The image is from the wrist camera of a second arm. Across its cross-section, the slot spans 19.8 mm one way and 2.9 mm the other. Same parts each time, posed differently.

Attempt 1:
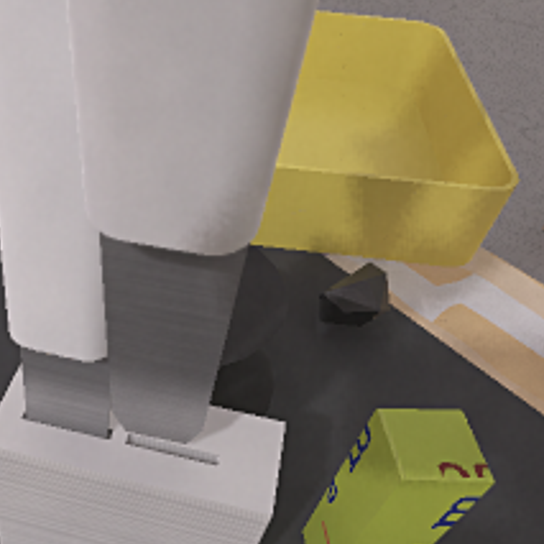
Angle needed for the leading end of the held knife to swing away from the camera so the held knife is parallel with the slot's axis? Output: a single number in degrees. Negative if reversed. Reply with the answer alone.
-16
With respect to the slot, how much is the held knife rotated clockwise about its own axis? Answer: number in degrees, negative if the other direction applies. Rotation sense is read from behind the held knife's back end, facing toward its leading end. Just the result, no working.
-1
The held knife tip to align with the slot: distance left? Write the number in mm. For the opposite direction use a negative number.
-3.9
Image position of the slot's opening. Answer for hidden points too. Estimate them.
x=172, y=449

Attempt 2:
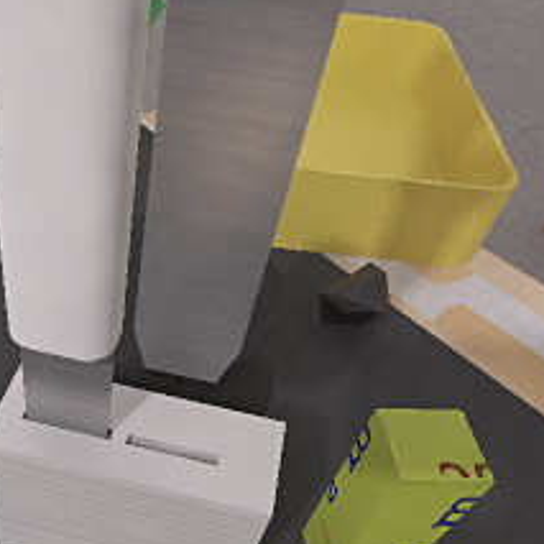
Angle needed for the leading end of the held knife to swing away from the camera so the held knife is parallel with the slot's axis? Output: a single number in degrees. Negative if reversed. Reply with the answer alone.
0
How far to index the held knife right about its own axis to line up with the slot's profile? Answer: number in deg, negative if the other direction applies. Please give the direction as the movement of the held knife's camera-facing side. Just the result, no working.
0
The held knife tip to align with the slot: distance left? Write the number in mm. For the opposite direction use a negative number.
-1.5
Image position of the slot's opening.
x=172, y=449

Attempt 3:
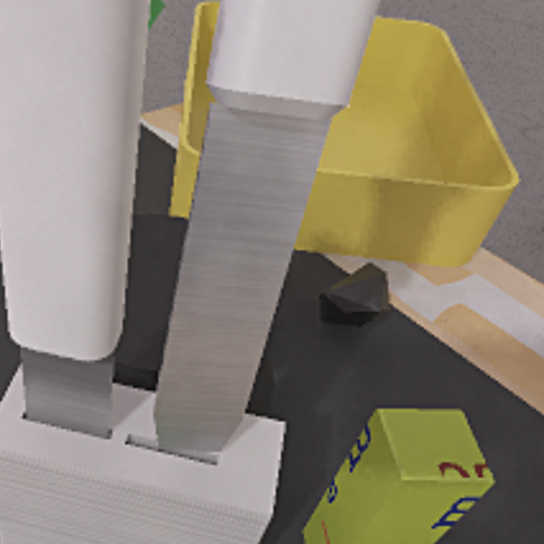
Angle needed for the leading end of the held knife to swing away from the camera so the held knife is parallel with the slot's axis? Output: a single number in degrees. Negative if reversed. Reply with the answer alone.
18
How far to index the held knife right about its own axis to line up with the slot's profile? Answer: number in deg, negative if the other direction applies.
-19
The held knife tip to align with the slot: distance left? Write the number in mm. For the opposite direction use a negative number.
3.5
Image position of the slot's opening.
x=172, y=449

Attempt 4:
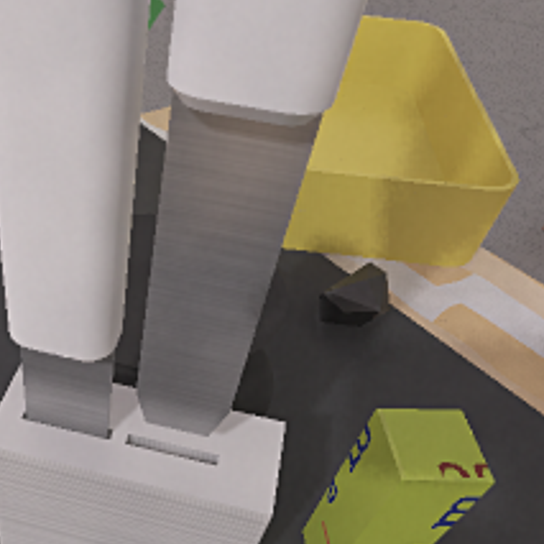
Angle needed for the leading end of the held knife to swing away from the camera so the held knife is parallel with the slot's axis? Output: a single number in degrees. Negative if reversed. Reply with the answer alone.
0
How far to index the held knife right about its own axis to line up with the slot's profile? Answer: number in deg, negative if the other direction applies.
0
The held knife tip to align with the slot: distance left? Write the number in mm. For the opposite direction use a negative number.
0.0
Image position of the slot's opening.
x=172, y=449

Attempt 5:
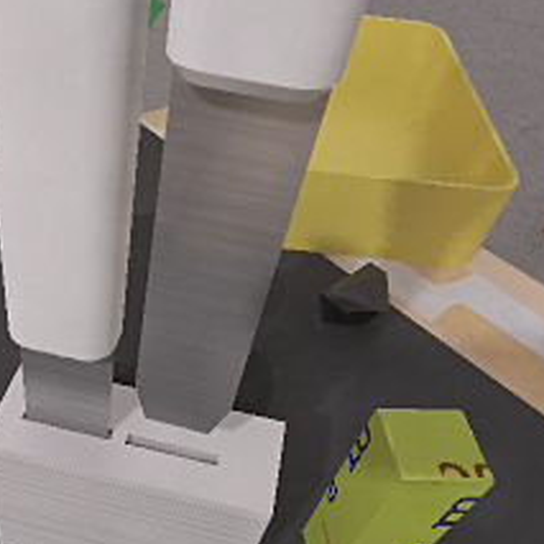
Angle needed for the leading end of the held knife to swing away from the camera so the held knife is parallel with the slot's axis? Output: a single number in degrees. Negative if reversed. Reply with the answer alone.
0
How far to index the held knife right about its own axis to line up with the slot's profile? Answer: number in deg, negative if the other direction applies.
2
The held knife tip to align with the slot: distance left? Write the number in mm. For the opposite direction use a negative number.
-0.1
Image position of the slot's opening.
x=172, y=449

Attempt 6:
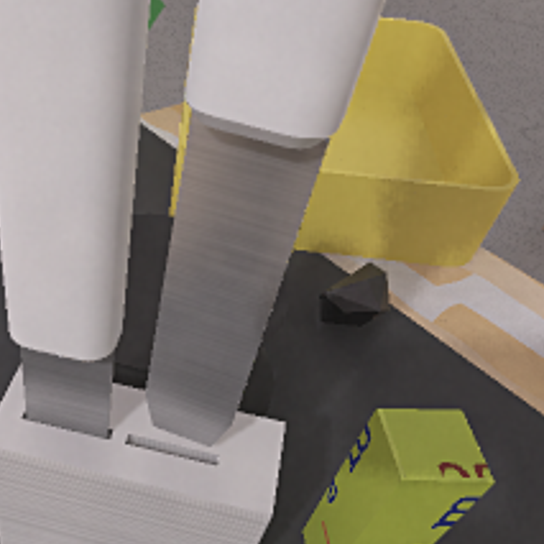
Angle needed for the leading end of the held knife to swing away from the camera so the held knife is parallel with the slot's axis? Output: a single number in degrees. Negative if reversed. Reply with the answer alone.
2
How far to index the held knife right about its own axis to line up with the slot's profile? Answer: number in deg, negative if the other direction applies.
9
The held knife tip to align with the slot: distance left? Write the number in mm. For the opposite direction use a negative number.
1.3
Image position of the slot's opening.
x=172, y=449

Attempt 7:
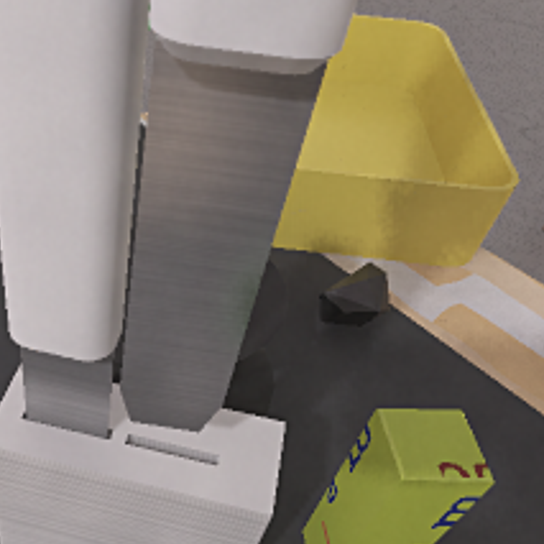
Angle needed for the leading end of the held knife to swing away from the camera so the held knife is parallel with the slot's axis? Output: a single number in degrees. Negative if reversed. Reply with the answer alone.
0
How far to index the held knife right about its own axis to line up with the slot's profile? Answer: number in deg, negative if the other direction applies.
-6
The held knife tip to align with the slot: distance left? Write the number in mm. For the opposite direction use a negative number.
-2.3
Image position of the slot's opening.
x=172, y=449

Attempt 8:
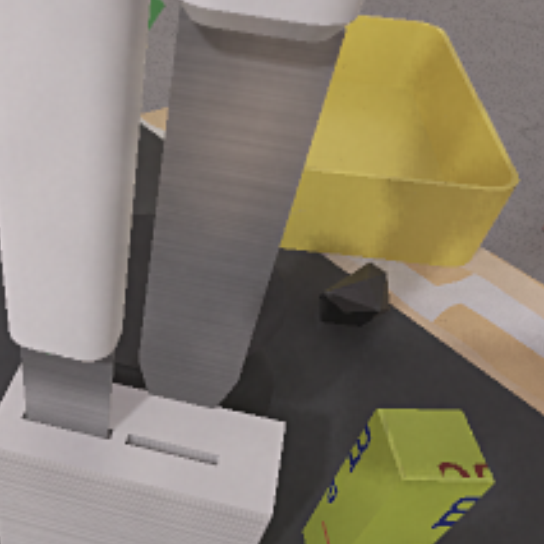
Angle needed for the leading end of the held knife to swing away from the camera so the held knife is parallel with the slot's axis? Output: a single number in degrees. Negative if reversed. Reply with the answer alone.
0
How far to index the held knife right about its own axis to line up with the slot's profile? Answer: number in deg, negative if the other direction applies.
0
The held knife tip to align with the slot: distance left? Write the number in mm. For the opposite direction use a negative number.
-0.2
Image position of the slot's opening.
x=172, y=449
